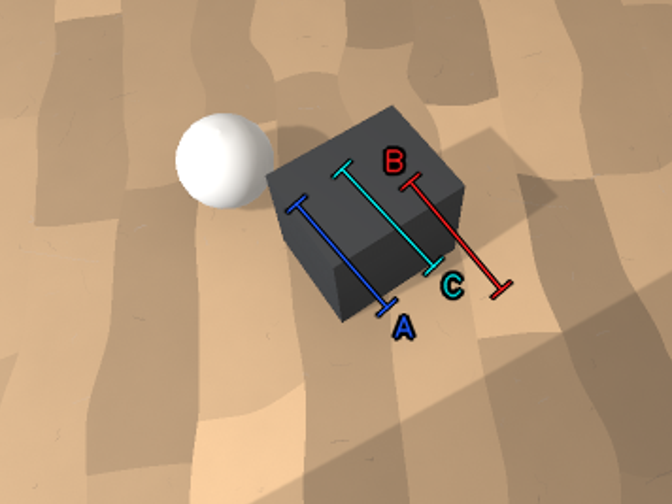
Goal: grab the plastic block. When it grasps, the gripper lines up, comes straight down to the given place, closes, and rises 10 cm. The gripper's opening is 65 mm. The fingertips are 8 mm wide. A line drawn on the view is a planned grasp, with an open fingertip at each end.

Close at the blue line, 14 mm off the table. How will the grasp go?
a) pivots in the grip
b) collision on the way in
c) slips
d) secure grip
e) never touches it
d
